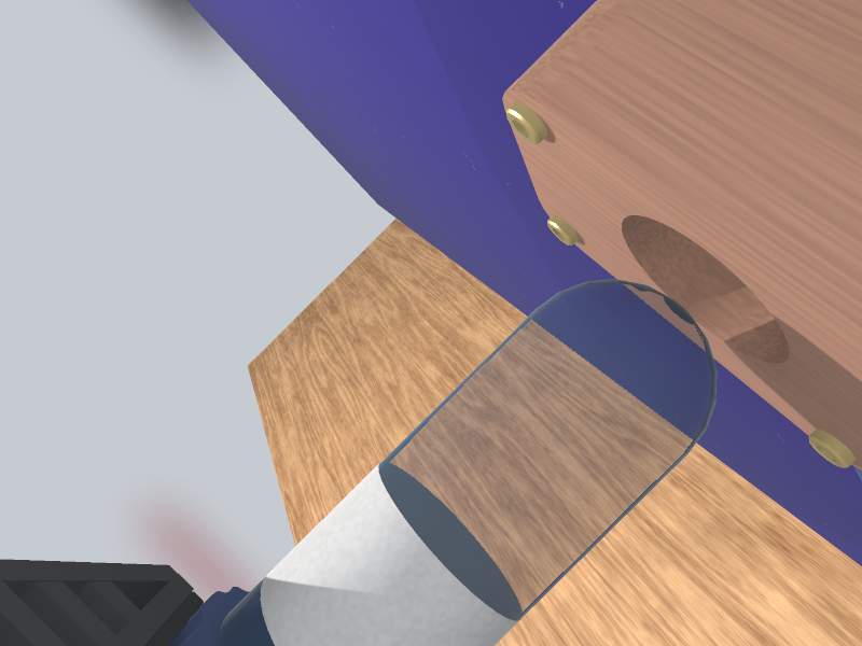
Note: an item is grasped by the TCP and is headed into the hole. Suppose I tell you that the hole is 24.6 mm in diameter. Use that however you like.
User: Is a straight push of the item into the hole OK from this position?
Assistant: Yes. It's lined up and straight, so slide it straight in.

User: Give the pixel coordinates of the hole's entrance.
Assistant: [699, 289]

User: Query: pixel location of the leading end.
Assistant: [678, 310]

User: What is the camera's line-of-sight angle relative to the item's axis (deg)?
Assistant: 76°

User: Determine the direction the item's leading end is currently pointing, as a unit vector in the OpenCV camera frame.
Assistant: [0.71, -0.70, 0.00]

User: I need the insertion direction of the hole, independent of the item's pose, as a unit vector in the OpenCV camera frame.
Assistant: [0.71, -0.70, 0.00]

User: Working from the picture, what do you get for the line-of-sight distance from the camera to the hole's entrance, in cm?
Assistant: 8.8 cm

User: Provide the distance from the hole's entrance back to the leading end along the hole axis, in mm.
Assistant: 3.4 mm

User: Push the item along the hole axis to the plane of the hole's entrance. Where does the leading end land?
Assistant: [699, 290]

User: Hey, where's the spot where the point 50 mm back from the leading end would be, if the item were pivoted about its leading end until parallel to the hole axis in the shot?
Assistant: [381, 605]
